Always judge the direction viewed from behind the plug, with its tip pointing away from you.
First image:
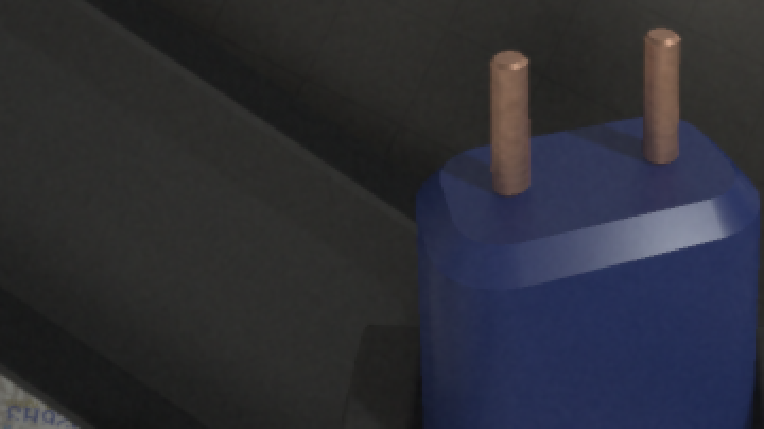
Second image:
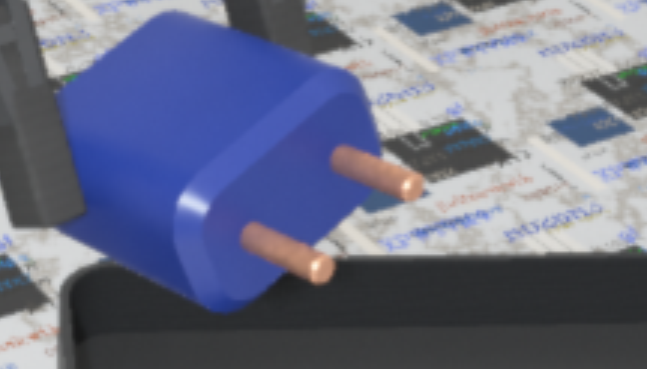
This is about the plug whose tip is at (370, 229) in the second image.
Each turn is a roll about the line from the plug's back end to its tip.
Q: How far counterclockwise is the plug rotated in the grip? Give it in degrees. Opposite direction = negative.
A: -20
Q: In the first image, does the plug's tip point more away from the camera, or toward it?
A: Toward
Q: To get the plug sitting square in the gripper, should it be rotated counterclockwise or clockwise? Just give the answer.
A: Counterclockwise
